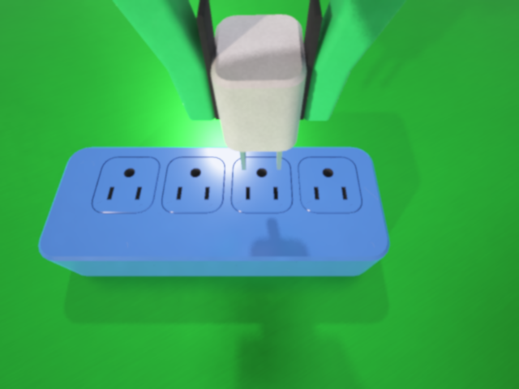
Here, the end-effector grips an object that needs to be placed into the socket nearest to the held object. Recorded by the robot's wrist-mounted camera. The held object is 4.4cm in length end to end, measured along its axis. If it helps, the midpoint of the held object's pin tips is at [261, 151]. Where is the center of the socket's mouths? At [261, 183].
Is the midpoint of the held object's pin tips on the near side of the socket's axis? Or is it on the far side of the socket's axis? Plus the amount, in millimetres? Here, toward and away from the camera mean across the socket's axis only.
2.8 mm to the near side
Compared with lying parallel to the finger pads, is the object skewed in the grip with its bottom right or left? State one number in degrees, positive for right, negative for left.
1.2
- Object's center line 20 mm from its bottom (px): [260, 114]
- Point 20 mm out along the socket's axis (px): [262, 158]
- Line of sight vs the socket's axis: 30.2°
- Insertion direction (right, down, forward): [0.00, 0.47, 0.88]
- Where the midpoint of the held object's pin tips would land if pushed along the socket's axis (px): [260, 188]
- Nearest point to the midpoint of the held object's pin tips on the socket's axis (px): [262, 145]
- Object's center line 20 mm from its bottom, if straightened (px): [261, 114]
